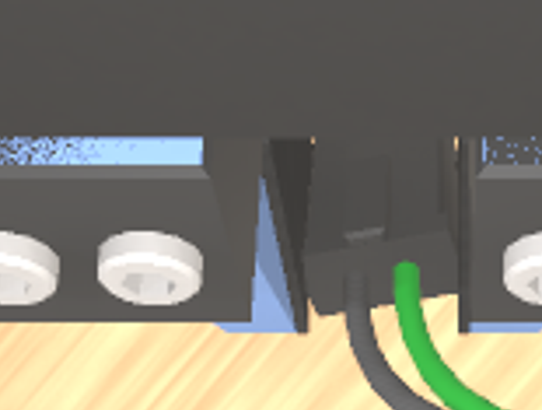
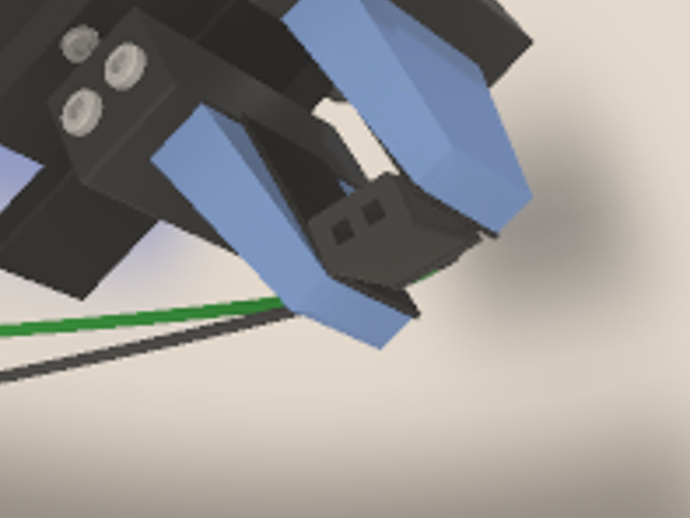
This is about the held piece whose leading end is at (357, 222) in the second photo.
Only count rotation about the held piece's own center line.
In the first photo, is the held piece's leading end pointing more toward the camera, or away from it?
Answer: Away
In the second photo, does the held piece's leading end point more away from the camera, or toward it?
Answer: Toward
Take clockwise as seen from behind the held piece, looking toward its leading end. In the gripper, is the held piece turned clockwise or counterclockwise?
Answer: Counterclockwise
